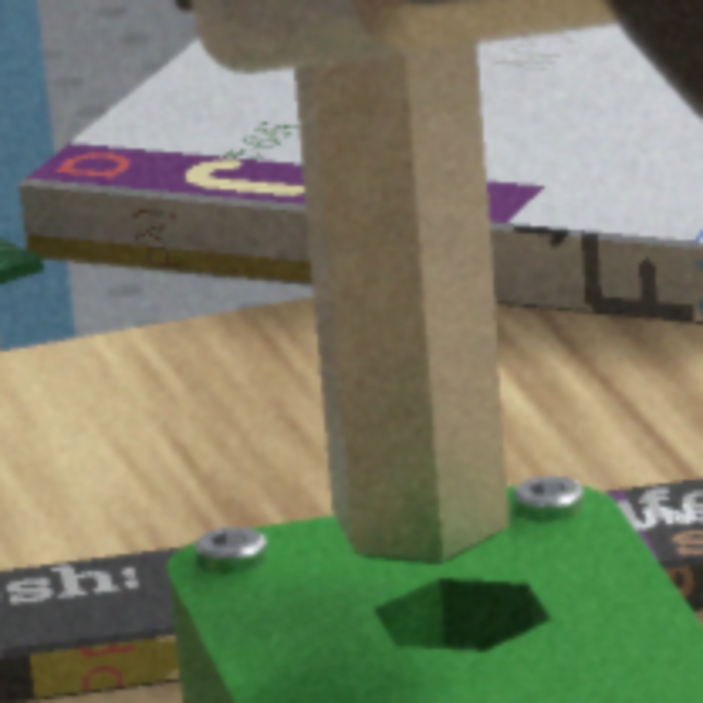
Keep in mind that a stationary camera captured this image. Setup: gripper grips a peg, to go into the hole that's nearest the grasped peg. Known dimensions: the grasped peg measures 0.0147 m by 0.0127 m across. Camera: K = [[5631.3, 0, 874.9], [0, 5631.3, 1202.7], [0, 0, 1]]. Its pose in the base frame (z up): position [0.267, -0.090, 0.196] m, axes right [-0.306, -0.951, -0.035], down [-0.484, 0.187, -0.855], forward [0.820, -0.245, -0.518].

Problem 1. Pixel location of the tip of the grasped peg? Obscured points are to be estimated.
[421, 529]
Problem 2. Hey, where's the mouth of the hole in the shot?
[462, 614]
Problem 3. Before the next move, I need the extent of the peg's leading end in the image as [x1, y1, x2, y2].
[349, 495, 493, 564]
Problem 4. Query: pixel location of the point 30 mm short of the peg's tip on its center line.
[395, 184]
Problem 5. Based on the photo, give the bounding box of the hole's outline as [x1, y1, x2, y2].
[375, 578, 549, 651]
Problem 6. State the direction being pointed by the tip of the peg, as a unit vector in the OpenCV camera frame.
[0.02, 0.81, 0.58]
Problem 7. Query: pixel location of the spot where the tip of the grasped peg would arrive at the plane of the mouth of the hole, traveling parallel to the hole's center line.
[428, 616]
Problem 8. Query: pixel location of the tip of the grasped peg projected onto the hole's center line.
[455, 527]
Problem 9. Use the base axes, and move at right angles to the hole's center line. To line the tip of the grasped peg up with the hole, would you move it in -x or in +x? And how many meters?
-x, 0.0007 m
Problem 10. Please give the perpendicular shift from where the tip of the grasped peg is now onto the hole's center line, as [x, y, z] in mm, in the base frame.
[-0.7, -2.6, 0.0]
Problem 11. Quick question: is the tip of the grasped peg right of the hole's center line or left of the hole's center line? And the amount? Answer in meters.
left, 0.0027 m
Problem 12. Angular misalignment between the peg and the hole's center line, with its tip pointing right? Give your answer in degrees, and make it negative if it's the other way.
0
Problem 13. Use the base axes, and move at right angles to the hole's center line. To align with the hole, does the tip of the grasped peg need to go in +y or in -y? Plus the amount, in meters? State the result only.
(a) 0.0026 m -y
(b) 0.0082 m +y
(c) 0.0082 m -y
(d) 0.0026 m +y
a
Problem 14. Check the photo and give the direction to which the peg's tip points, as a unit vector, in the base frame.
[0.08, -0.01, -1.00]
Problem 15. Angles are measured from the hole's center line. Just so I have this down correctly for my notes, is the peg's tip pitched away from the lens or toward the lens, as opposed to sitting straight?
Away
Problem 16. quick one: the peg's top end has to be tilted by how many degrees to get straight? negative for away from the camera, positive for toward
-5°
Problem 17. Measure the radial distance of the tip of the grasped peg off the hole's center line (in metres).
0.0027 m
